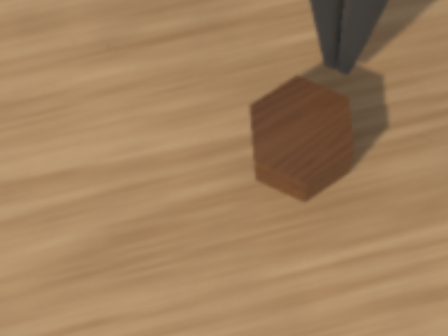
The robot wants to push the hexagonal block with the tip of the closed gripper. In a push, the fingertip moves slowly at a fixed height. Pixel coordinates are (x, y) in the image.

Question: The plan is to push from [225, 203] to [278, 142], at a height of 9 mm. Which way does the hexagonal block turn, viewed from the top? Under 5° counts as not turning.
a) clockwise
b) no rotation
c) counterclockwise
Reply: a
